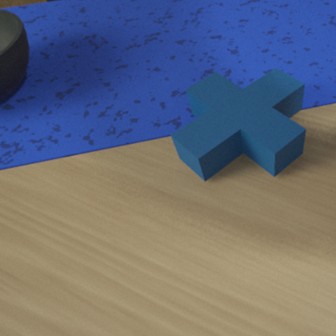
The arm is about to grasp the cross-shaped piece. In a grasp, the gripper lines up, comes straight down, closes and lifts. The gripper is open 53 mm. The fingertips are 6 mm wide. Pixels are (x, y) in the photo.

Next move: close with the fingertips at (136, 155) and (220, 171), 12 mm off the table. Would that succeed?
No.
